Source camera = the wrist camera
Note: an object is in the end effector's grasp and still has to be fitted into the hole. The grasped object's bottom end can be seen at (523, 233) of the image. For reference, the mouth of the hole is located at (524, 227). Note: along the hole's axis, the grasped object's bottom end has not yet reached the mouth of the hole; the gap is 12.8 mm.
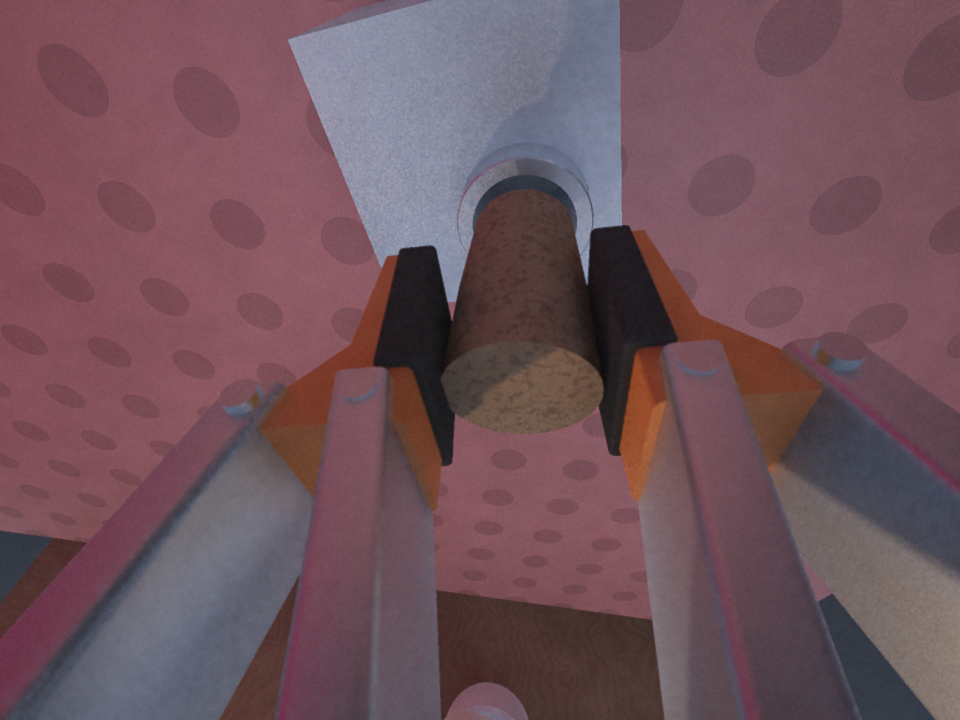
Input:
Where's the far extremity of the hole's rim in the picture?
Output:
(522, 271)
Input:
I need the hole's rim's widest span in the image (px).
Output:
105 px
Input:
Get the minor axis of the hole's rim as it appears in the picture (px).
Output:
96 px
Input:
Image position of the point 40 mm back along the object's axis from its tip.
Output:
(520, 382)
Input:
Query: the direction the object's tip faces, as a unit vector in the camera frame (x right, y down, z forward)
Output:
[0.07, -0.79, 0.61]
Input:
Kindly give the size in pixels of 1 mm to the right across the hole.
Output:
4.1
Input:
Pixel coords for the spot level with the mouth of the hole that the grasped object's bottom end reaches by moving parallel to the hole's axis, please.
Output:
(524, 207)
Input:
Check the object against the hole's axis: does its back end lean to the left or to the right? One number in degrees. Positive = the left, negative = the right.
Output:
0
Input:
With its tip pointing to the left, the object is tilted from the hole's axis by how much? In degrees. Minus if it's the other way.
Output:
0
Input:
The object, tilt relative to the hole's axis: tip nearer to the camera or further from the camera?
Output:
nearer
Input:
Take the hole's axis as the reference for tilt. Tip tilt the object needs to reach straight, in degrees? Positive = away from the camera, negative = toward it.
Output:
+9°
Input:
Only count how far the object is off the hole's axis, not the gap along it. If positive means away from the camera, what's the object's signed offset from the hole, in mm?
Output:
-4.9 mm
